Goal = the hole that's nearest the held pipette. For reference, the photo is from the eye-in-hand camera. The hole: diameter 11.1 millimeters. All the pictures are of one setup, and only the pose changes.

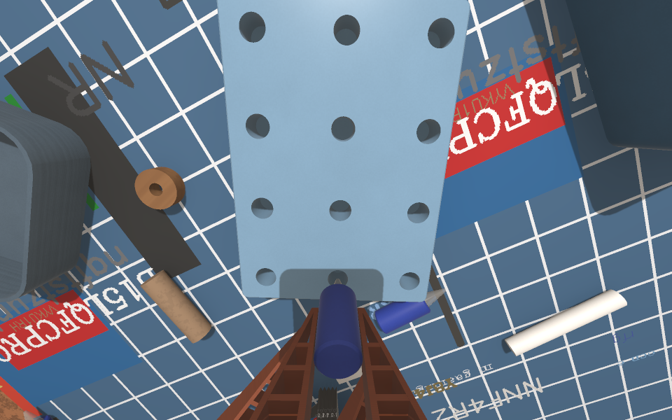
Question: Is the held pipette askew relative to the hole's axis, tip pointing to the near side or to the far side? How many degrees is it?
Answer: 0°
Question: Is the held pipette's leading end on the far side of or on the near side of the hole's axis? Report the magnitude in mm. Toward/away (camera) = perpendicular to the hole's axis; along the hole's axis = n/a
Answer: 0.0 mm
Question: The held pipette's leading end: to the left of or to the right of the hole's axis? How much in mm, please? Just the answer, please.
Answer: 0.0 mm

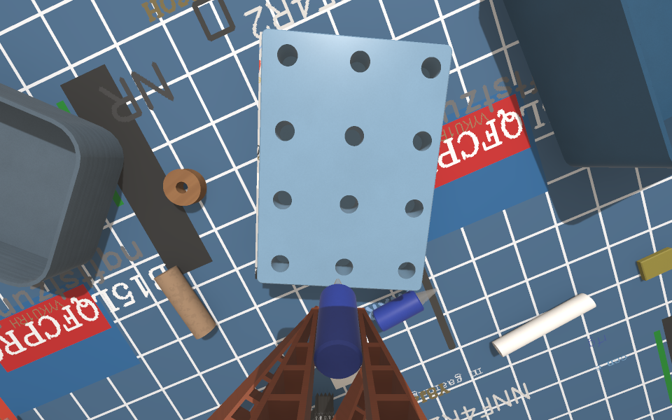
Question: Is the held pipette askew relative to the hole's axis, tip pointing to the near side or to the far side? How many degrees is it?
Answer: near side, 7°
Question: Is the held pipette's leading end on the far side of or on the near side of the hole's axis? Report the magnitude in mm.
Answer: near side, 1.1 mm
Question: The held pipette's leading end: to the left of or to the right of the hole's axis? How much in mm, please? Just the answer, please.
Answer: left, 4.5 mm

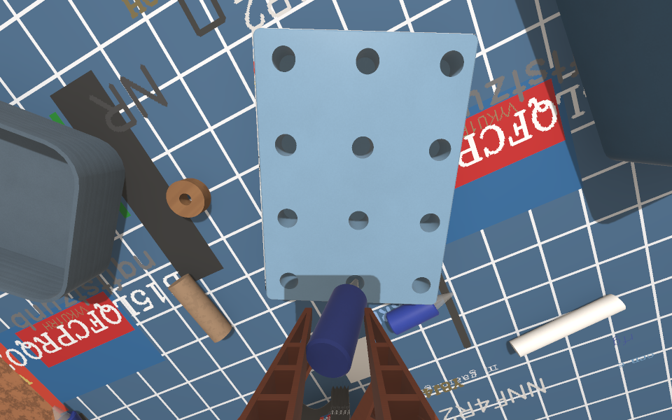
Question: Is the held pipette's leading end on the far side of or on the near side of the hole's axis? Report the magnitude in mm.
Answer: near side, 9.3 mm

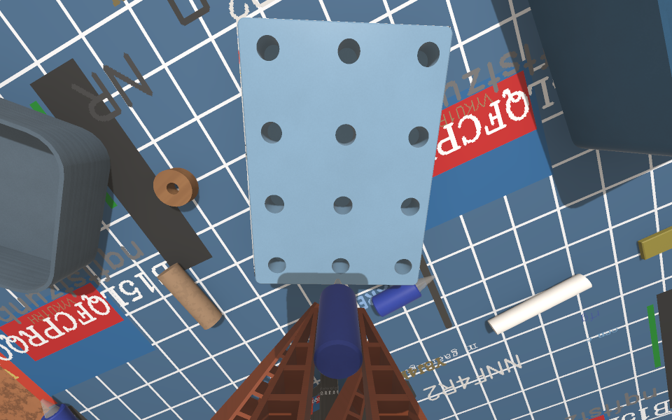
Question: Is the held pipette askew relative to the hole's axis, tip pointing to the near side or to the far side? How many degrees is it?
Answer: far side, 1°
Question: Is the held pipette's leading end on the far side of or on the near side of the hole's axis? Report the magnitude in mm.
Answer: near side, 3.4 mm
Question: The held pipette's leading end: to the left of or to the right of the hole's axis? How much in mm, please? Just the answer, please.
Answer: left, 2.2 mm

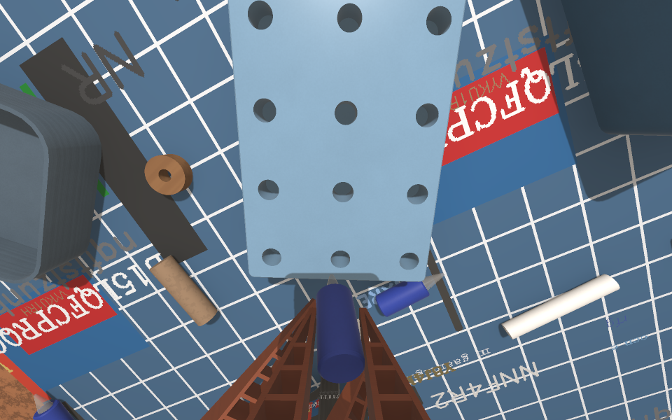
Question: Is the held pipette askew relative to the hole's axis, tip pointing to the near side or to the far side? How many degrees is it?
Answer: near side, 7°
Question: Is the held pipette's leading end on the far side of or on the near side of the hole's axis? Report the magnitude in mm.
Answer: far side, 4.3 mm
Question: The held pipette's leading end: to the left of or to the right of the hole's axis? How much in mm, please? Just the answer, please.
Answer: left, 4.8 mm

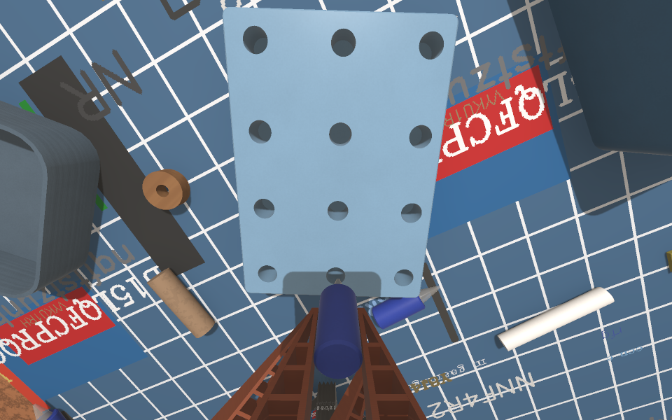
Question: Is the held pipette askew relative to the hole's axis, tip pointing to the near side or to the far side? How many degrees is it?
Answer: 0°
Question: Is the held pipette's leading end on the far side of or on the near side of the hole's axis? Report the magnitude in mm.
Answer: near side, 2.5 mm
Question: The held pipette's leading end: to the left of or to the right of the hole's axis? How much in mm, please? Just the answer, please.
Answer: right, 1.3 mm

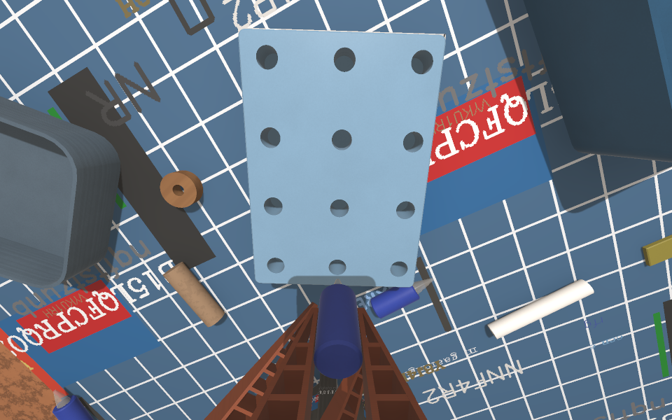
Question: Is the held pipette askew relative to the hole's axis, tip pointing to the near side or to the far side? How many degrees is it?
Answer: 0°
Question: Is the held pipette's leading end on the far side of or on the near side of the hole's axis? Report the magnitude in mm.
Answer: near side, 5.9 mm
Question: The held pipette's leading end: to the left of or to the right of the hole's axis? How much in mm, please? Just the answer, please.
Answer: right, 0.2 mm

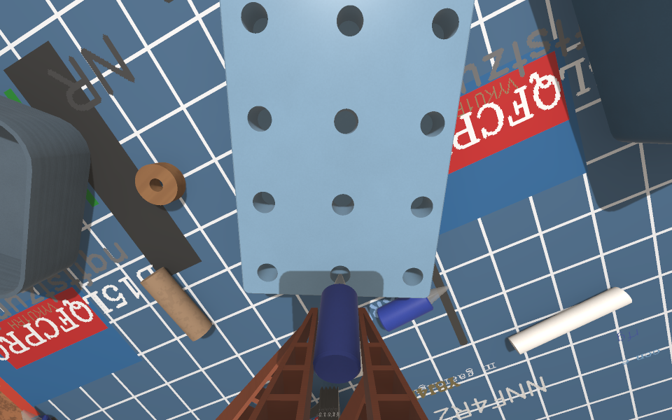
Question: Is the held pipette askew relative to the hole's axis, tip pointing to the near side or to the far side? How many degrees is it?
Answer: near side, 8°
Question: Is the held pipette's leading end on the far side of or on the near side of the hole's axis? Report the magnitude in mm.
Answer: 0.0 mm
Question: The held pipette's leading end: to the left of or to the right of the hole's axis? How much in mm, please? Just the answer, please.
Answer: 0.0 mm
